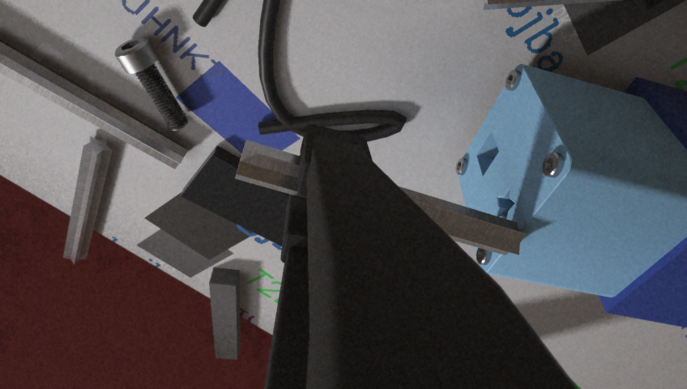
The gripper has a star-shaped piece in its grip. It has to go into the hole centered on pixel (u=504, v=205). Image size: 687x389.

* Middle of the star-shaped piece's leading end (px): (514, 240)
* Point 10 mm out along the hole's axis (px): (475, 199)
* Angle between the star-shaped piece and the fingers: 87.6°
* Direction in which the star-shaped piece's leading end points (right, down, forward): [0.93, 0.27, 0.24]
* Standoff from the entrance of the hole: 1 mm
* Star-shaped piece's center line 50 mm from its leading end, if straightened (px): (353, 206)
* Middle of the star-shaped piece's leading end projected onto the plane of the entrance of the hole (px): (516, 240)

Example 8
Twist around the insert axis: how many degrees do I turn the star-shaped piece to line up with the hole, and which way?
18.2°, clockwise

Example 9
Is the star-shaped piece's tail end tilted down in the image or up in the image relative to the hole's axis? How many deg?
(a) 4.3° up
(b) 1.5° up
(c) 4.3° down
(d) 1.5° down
a

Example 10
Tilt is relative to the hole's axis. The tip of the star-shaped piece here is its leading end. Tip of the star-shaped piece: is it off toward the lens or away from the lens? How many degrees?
Away from the lens, 4.1°

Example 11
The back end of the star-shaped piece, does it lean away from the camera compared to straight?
No

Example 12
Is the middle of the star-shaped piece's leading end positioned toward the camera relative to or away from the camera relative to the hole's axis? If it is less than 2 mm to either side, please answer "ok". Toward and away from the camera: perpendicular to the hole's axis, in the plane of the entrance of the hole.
Toward

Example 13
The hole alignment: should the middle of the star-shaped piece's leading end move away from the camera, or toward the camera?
Away
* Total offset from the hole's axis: 15 mm
